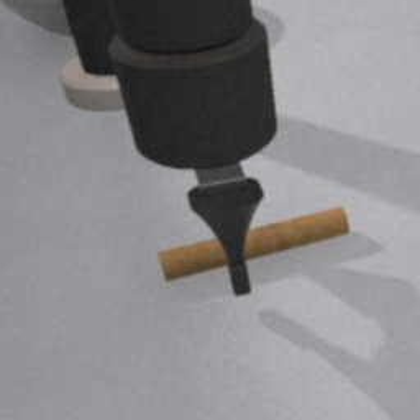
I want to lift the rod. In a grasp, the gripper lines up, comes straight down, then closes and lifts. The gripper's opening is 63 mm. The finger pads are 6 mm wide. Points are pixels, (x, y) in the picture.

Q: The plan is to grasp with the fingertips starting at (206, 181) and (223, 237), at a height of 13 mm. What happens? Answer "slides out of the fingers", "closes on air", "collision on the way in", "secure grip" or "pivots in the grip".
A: collision on the way in
